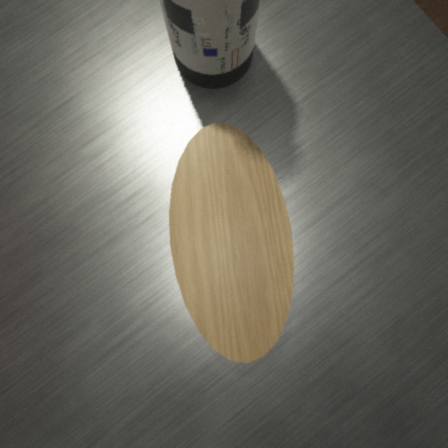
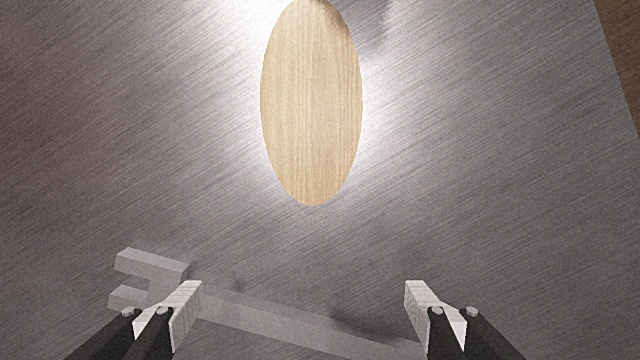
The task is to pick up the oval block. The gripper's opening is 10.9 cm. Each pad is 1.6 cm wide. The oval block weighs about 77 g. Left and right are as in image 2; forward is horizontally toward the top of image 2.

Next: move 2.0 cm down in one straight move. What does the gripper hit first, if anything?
Nothing

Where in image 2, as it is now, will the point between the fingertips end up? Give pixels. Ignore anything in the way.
(305, 273)

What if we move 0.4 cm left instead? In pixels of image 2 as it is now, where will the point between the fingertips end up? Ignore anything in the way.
(297, 292)

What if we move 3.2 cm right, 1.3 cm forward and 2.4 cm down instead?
(357, 252)

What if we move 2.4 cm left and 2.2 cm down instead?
(266, 271)
